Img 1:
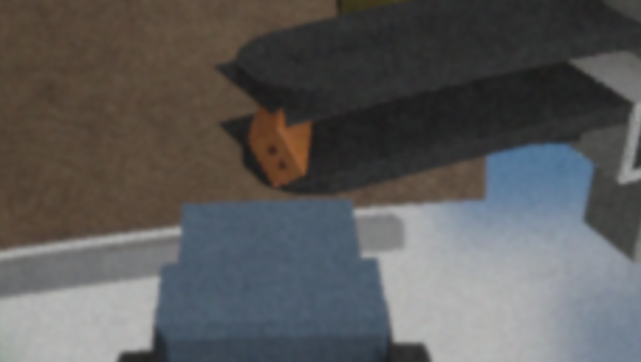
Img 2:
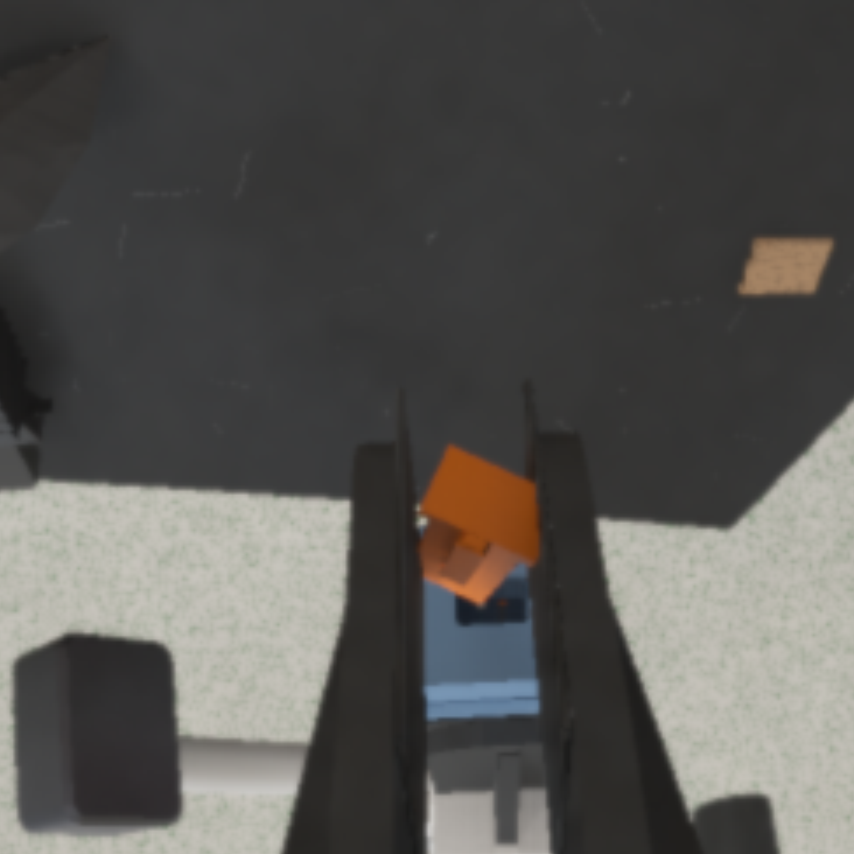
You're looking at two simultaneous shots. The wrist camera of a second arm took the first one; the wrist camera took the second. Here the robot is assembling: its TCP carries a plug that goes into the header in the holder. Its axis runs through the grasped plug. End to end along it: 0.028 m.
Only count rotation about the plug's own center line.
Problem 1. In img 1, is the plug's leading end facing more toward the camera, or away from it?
toward
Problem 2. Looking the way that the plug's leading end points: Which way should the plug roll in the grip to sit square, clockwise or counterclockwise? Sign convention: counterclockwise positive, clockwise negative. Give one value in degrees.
27.3
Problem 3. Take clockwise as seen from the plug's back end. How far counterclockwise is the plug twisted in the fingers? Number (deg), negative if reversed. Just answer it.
-27.3
